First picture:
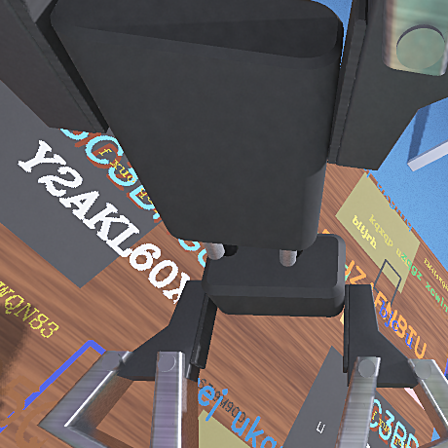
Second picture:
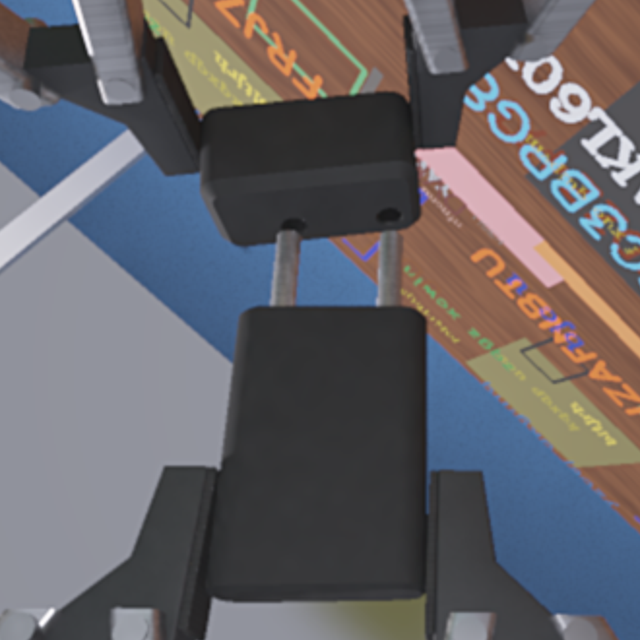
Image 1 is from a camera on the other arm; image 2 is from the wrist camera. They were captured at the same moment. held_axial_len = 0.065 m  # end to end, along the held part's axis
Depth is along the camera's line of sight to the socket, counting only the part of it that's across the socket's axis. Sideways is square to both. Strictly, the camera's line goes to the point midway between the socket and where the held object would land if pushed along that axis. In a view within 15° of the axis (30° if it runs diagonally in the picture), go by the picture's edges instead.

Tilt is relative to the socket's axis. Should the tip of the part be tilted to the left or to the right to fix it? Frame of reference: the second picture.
The tip should be tilted to the left.
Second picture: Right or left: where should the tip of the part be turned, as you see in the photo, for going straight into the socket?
left
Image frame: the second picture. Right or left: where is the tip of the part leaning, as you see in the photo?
right
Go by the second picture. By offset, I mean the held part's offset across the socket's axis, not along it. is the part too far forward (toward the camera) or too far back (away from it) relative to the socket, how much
too far forward, 6.0 mm
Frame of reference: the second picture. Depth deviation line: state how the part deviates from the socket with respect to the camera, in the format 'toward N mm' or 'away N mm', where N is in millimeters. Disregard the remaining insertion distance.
toward 6.0 mm
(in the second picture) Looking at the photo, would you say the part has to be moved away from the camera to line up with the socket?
Yes
